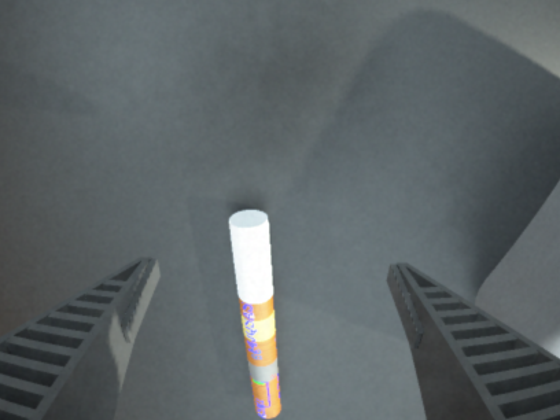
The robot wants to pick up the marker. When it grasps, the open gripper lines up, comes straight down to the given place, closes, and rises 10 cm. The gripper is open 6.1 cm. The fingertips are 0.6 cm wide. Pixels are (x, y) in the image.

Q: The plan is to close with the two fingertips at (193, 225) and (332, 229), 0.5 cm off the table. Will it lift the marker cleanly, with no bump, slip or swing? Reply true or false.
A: true
